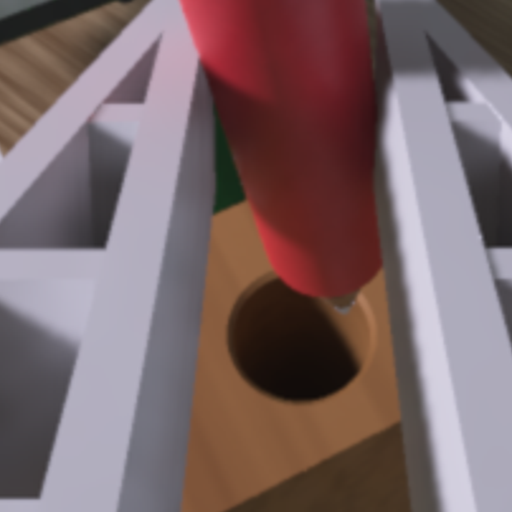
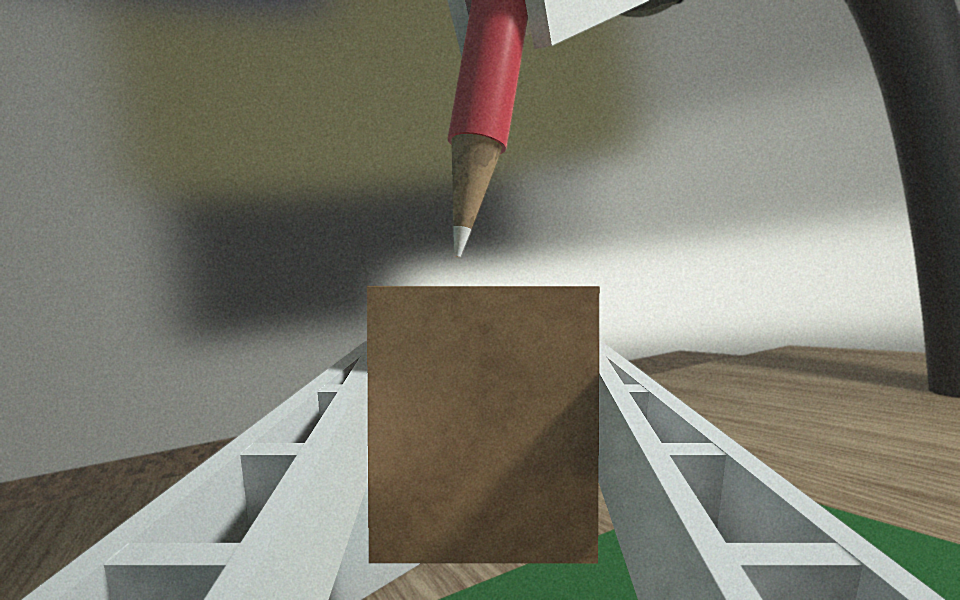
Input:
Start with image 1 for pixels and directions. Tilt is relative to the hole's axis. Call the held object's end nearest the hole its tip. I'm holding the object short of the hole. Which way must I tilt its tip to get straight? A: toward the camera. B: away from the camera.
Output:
A
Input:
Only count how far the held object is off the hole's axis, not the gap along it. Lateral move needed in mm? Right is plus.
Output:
-5 mm
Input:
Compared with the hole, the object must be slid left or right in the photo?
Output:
Left
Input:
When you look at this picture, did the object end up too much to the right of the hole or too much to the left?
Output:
right
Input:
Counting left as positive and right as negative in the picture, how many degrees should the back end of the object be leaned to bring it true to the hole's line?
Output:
-5°
